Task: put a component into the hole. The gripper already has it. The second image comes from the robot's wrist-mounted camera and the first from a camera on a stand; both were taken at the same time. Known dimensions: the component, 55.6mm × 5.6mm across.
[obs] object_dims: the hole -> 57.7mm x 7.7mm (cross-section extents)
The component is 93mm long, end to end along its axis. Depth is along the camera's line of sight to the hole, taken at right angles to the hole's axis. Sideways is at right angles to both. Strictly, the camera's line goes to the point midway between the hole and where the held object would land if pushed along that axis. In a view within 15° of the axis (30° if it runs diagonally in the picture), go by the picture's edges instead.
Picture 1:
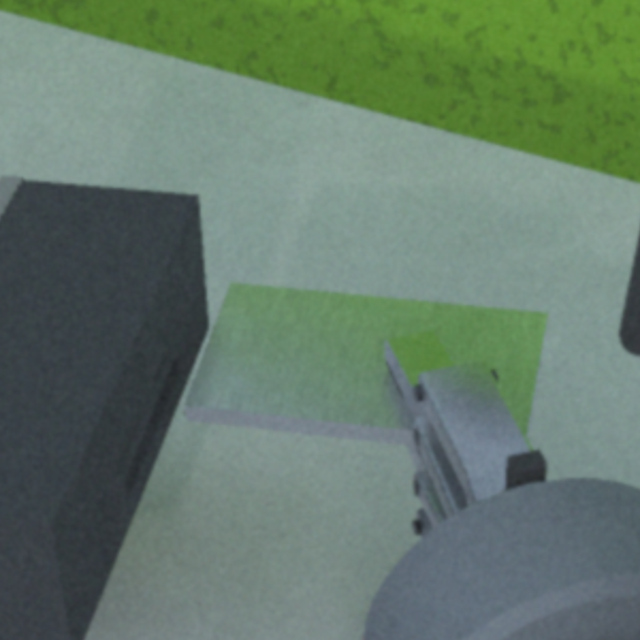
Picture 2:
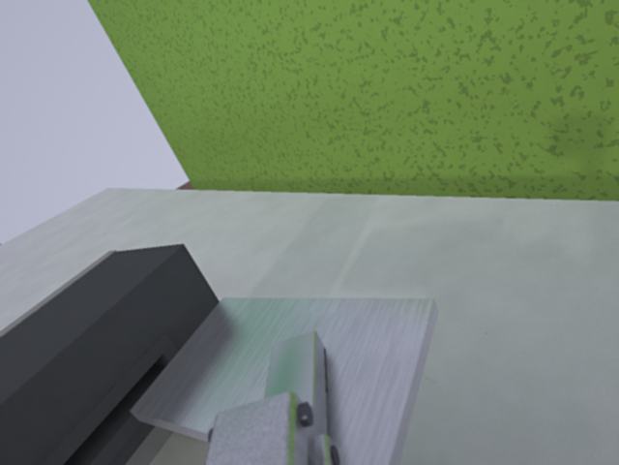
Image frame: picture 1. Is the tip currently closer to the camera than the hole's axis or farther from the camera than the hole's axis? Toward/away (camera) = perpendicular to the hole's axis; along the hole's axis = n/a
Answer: Farther
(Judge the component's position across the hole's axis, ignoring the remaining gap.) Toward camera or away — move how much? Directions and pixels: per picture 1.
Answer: 24.8 mm toward the camera.
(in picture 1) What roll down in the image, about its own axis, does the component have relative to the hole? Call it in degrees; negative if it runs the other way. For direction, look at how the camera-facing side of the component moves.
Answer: 2
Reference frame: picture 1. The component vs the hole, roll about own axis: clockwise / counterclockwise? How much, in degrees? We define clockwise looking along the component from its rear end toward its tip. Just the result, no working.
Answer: 2° counterclockwise
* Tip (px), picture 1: [208, 349]
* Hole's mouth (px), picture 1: [154, 422]
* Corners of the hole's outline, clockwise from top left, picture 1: [179, 347], [181, 368], [126, 503], [124, 481]
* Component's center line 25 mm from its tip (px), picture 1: [294, 358]
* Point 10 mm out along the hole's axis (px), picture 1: [189, 426]
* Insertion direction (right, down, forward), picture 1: [-0.97, -0.11, 0.21]
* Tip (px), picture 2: [185, 351]
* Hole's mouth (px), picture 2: [110, 425]
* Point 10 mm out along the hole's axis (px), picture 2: [127, 431]
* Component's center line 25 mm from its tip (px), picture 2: [231, 357]
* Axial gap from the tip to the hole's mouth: 7.2 mm
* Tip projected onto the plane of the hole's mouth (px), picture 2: [174, 350]
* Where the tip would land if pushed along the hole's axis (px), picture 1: [184, 346]
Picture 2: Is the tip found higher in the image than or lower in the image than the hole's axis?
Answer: Higher
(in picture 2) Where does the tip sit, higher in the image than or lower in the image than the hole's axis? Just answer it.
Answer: Higher
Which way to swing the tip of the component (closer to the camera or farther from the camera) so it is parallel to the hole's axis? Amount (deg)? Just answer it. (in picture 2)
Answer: 0°
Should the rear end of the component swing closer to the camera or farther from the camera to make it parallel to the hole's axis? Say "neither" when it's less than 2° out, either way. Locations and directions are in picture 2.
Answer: neither
